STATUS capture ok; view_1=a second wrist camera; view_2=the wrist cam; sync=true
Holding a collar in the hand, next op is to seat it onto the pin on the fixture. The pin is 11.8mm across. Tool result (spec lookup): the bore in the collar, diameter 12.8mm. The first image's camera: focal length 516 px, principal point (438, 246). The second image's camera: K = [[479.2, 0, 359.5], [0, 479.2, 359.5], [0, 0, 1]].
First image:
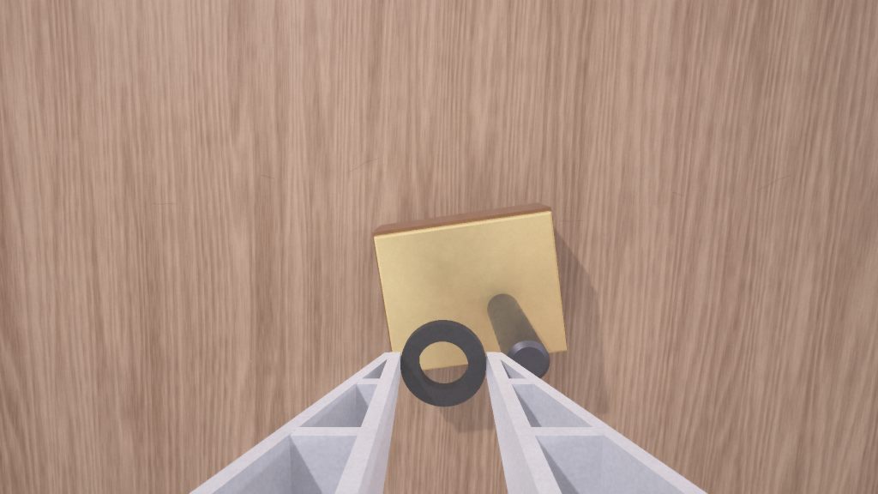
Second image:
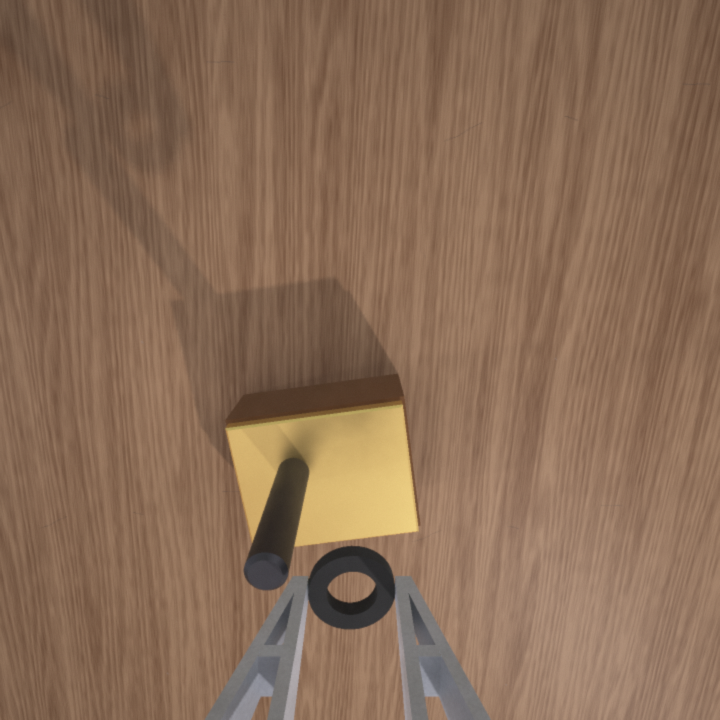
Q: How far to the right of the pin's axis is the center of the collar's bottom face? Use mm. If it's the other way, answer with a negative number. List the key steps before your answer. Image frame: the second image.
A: Leading end at (351, 581), pin at (265, 575)
Gap along the axis ≈ 0.8 mm
Pushed straight on, it lands at (351, 579)
Its miss has a component of 86.0 px right
Scale that way ≈ 3.85 px/mm
Offset = 86.0 / 3.85 = 22.3 mm
So: 22.3

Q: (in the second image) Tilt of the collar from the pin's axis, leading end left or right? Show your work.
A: Leading end at (351, 581)
10 mm back along its center line: (353, 611)
If it were straight, that would be at (350, 611)
The difference has a component of 2.5 px right
At about 4.18 px/mm, that's 2.5 / 4.18 = 0.6 mm
Its rear end leans asin(0.6 / 10) = 3° that way, so its leading end points left
So: Left
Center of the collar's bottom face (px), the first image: (443, 360)
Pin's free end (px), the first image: (528, 363)
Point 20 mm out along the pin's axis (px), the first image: (544, 395)
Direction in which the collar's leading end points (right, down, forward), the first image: [0.06, -0.14, 0.99]
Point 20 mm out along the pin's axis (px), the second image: (247, 638)
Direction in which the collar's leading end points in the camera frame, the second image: [-0.06, -0.26, 0.96]
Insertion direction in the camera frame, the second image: [0.00, -0.26, 0.97]
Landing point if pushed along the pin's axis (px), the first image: (443, 358)

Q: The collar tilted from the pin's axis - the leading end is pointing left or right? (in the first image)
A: Right

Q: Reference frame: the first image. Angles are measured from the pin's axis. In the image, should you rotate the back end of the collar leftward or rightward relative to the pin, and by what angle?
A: Rightward, 3°
